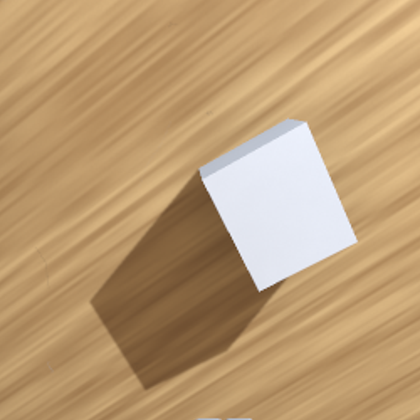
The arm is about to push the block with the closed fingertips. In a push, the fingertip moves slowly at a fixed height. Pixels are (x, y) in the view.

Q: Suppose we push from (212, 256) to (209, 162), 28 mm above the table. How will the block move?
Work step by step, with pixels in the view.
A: In the view, it goes mostly up.
The center of mass is at (273, 203). Projected to the push's height, it's at (277, 207).
The push's line passes left of the center of mass.
Pushing up, left of the center of mass, turns it clockwise.
Answer: It slides, and turns clockwise by about 20° (seen from above).
